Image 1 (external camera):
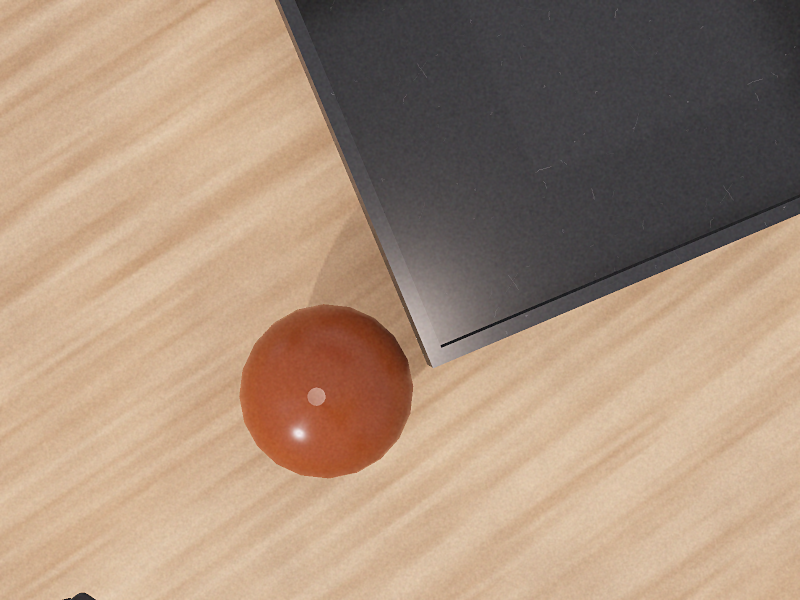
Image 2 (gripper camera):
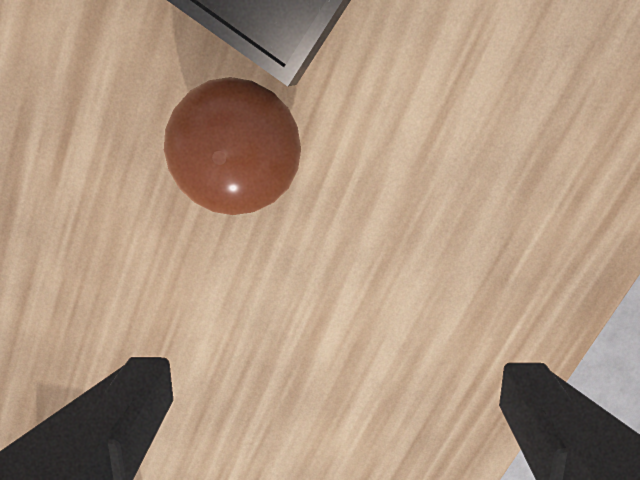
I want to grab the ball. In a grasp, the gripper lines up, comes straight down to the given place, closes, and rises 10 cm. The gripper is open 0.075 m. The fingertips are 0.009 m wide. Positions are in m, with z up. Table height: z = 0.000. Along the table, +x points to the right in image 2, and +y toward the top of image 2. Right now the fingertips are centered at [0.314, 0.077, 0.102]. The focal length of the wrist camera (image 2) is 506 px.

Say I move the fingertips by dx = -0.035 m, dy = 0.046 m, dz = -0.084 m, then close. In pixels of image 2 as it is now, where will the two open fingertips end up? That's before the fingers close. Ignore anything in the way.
[136, 138] and [343, 138]

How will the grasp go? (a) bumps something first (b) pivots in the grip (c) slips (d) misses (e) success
e

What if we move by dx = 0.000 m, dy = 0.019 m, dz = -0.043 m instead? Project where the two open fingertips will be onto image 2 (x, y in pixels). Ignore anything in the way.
[212, 242] and [464, 244]

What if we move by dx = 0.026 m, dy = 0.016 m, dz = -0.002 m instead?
[285, 316] and [627, 320]
